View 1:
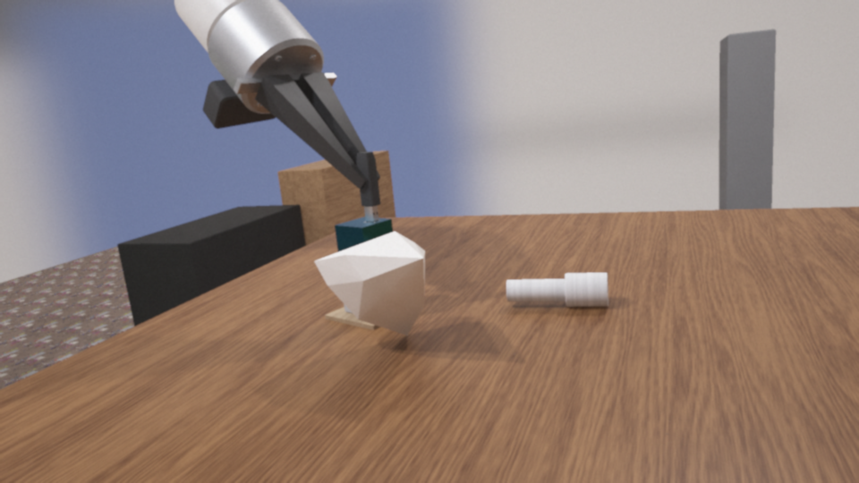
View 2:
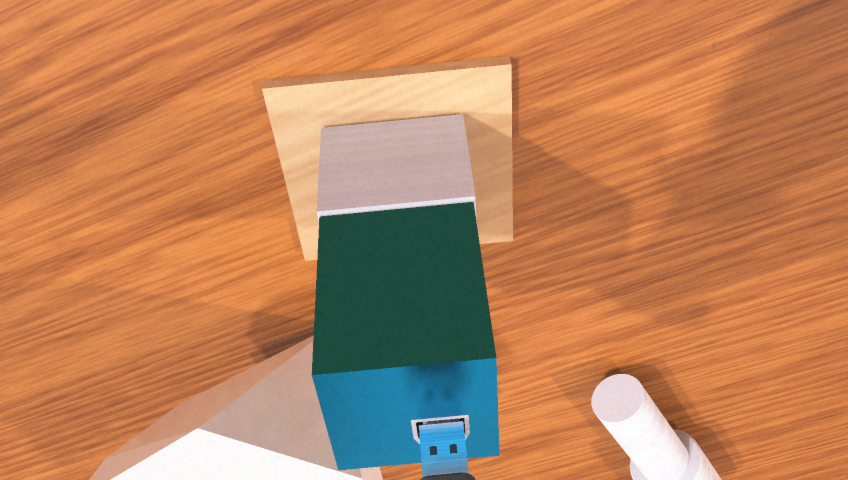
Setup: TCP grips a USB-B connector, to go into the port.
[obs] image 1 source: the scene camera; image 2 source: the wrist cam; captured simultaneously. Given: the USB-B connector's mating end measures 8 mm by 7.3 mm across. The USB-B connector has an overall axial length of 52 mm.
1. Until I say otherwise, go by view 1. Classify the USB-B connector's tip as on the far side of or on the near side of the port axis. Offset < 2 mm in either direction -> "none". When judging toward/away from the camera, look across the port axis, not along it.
none
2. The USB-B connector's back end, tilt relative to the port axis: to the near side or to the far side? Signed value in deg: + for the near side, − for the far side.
0
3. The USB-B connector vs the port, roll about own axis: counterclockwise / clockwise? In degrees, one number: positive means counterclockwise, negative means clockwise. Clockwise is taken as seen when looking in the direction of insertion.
0
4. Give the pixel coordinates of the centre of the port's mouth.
(372, 221)
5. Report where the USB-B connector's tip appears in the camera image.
(372, 220)
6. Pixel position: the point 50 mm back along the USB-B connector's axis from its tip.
(365, 154)
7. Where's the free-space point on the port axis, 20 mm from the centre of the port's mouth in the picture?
(369, 194)
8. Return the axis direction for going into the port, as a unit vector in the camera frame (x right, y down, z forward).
[0.10, 0.97, 0.22]
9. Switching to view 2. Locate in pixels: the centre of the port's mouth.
(441, 432)
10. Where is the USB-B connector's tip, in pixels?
(442, 433)
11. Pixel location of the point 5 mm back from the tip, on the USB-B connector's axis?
(444, 457)
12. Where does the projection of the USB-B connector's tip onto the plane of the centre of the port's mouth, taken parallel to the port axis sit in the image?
(442, 432)
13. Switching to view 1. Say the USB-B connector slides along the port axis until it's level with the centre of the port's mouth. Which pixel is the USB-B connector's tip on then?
(373, 221)
